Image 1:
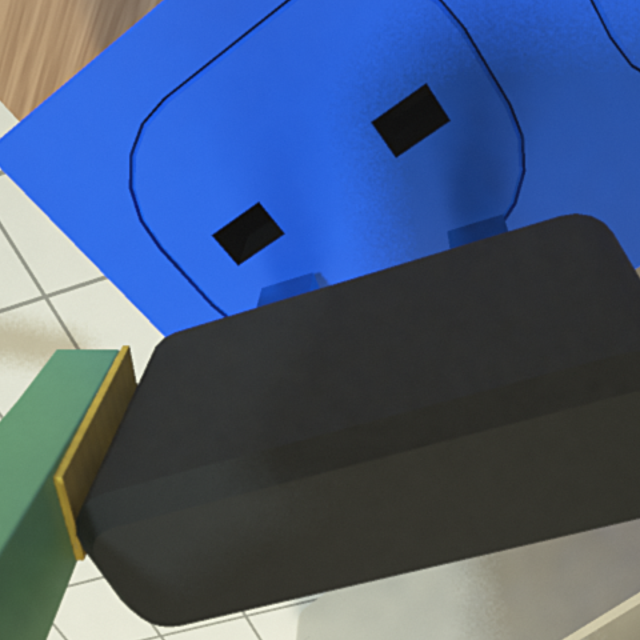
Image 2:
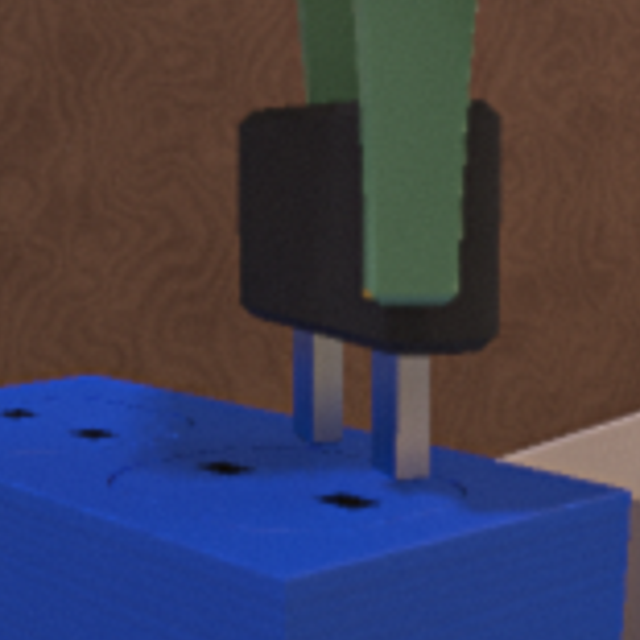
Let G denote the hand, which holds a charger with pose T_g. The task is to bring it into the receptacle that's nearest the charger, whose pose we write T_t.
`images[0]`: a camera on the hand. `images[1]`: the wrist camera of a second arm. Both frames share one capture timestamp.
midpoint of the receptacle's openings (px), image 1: x=326, y=180
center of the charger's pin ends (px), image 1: x=384, y=265
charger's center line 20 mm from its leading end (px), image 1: x=384, y=357
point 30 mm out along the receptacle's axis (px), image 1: x=304, y=312
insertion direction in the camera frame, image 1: [0.00, -0.55, 0.83]
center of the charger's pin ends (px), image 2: x=356, y=457
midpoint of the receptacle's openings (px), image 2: x=283, y=483
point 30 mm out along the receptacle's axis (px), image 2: x=281, y=222
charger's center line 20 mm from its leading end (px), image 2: x=357, y=291
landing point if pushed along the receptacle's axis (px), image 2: x=356, y=469
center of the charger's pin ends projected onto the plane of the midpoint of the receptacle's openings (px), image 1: x=384, y=260
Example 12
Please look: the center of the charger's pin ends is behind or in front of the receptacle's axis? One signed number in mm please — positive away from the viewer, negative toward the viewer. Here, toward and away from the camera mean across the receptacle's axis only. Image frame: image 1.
8.8
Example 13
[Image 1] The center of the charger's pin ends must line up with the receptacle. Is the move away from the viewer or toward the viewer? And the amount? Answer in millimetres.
toward, 8.8 mm
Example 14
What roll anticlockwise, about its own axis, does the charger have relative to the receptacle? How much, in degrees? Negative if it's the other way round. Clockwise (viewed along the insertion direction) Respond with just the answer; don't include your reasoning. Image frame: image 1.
-16.5
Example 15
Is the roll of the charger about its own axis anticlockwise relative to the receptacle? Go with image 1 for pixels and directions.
no
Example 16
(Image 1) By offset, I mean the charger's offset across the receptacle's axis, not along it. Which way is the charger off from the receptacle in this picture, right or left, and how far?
Right, 7.1 mm
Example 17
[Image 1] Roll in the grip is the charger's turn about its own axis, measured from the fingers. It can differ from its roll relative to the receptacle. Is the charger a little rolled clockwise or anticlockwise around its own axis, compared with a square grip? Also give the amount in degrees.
anticlockwise, 18.6°
